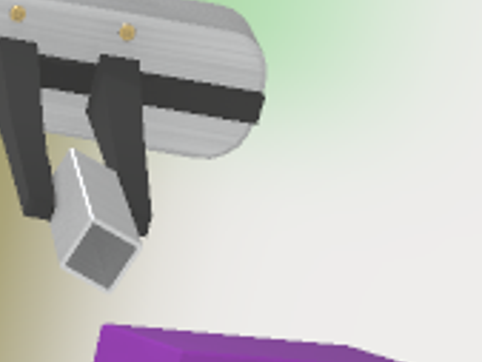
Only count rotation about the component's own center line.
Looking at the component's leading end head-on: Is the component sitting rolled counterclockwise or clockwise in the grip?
Clockwise
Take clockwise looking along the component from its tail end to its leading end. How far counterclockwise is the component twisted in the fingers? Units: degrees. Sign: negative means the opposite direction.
20
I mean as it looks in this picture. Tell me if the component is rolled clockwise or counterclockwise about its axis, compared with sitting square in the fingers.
Clockwise
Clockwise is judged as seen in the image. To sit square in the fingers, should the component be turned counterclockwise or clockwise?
Counterclockwise
